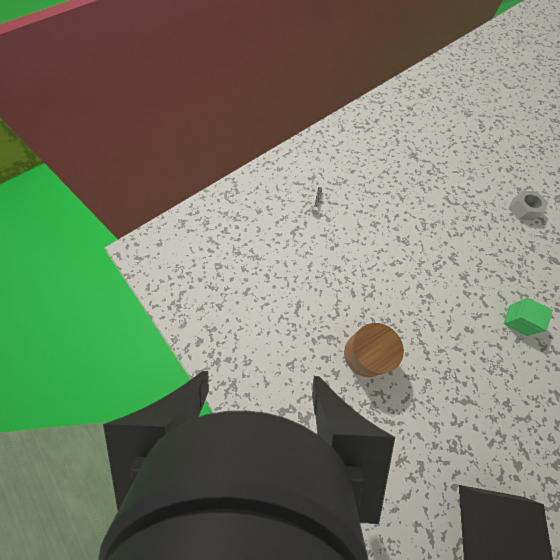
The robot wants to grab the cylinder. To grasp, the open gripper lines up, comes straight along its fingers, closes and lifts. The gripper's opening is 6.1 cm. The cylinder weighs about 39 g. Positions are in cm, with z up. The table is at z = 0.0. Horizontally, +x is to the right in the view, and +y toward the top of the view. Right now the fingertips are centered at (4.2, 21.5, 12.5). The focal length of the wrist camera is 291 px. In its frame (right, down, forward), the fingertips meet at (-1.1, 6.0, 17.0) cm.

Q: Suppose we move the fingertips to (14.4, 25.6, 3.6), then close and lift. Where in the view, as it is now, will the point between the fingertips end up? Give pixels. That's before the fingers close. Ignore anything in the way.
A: (376, 342)

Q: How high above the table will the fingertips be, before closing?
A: 3.6 cm

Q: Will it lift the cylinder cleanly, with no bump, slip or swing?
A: Yes.

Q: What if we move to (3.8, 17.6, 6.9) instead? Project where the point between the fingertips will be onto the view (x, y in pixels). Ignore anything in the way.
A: (257, 447)

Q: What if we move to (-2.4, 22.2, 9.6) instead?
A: (164, 375)
